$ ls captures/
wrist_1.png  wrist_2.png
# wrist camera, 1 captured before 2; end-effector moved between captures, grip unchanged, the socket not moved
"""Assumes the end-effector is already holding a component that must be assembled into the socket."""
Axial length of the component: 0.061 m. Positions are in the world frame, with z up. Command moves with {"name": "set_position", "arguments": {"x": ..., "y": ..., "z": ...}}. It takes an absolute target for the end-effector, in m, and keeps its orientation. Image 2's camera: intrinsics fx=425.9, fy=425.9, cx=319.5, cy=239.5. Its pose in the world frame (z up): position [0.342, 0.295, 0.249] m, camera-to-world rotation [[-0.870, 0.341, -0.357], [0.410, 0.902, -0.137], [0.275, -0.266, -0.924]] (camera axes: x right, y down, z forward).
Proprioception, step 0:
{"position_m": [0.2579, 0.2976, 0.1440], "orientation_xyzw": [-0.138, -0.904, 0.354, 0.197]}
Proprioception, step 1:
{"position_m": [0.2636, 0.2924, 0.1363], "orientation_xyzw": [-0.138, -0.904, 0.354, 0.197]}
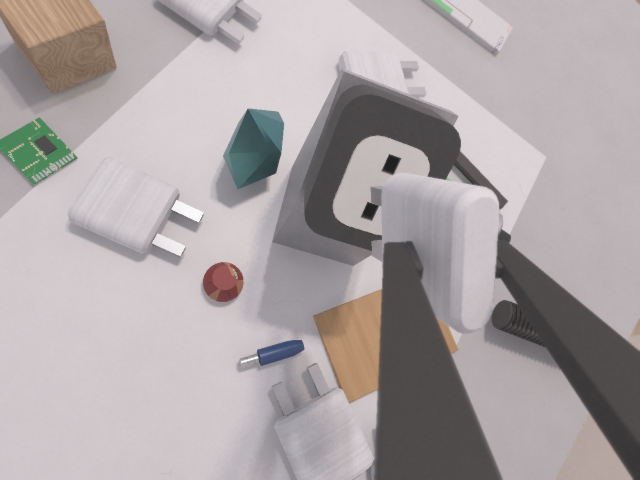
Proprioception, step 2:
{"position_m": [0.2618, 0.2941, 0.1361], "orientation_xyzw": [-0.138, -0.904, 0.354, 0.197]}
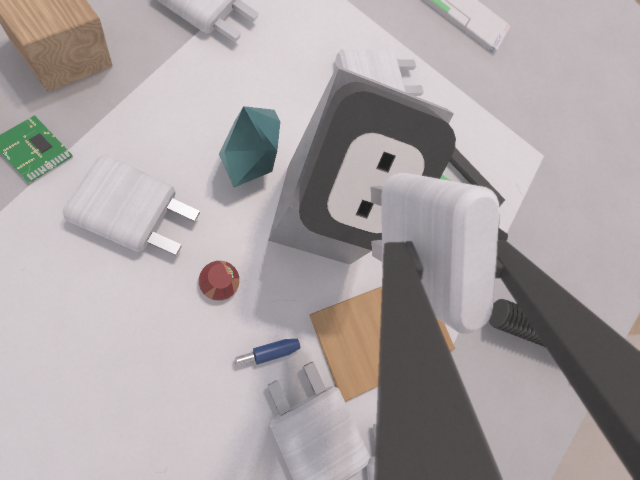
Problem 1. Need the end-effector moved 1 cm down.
{"name": "set_position", "arguments": {"x": 0.2618, "y": 0.2941, "z": 0.1261}}

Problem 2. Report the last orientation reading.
[-0.138, -0.904, 0.354, 0.197]

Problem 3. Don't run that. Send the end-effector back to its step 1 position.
{"name": "set_position", "arguments": {"x": 0.2636, "y": 0.2924, "z": 0.1363}}
